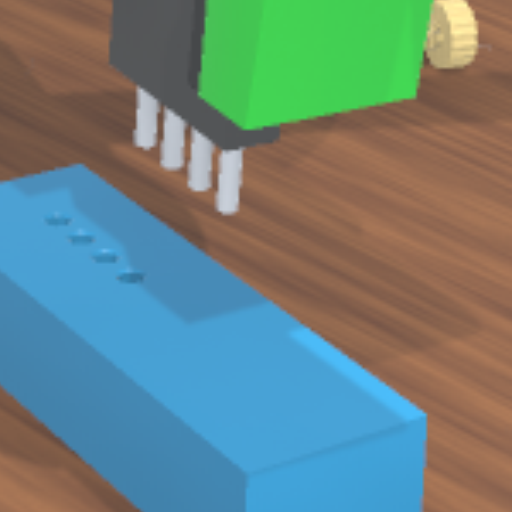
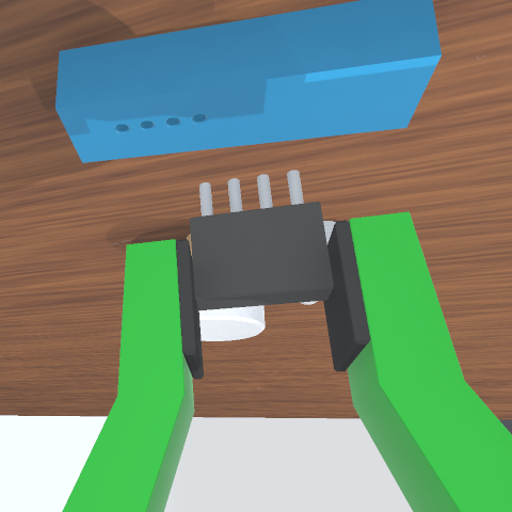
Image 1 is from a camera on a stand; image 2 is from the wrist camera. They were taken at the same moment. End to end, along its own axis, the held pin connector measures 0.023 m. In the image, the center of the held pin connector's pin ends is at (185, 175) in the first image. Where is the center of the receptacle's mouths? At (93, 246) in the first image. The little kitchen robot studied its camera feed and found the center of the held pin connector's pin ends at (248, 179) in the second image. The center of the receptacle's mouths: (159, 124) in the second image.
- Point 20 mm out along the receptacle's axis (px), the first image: (94, 68)
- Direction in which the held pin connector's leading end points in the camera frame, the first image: [-0.12, 0.91, 0.39]
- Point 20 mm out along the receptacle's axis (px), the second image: (158, 216)
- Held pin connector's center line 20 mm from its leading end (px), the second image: (259, 282)
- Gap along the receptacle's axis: 14.4 mm
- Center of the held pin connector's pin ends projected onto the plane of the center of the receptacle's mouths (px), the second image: (245, 111)
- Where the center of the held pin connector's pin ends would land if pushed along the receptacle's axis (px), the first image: (182, 307)
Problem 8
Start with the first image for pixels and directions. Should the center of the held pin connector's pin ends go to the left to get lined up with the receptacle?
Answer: Yes
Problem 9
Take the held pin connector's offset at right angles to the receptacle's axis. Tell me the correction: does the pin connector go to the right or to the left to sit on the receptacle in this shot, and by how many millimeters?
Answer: To the left, 9.0 millimeters
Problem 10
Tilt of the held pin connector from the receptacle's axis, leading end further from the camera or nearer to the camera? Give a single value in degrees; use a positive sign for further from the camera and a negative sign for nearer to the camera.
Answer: 2
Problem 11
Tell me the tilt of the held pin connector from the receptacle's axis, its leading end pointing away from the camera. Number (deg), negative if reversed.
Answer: 2
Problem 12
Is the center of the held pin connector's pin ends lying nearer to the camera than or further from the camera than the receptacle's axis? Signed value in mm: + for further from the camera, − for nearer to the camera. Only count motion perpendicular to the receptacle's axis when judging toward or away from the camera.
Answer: -13.4
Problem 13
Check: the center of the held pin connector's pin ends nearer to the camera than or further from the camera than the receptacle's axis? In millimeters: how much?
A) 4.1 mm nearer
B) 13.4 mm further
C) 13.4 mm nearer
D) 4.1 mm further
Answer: C
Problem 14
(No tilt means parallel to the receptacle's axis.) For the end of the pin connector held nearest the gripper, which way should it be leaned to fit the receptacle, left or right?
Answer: left
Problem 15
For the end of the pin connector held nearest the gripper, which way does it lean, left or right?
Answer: right
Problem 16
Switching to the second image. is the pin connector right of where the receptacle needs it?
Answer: yes
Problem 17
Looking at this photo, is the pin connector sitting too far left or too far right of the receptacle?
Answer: It's sitting too far right.
